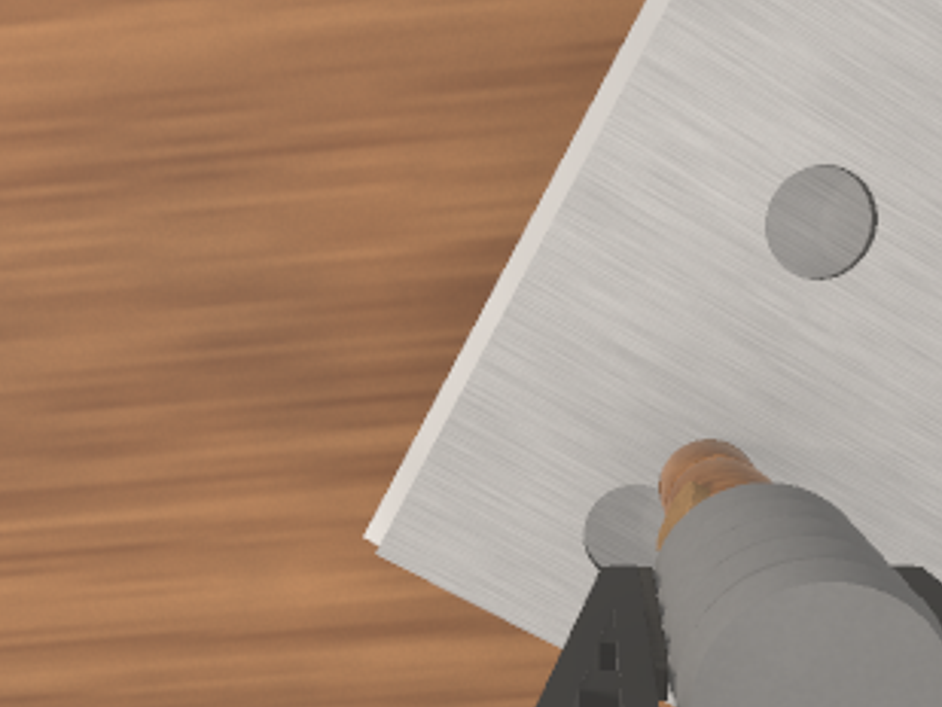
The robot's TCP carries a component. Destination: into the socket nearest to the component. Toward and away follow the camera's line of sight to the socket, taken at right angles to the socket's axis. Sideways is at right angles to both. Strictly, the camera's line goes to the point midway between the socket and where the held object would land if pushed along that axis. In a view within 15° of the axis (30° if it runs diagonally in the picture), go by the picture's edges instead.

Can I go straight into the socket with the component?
No. Shift the component 13.9 mm left and 3.9 mm to the far side. Then slide it straight in.
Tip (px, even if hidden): [707, 485]
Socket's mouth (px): [635, 534]
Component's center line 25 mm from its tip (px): [730, 531]
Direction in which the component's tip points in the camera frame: [0.00, -0.25, 0.97]
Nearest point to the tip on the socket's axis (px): [635, 534]
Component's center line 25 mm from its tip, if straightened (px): [730, 531]
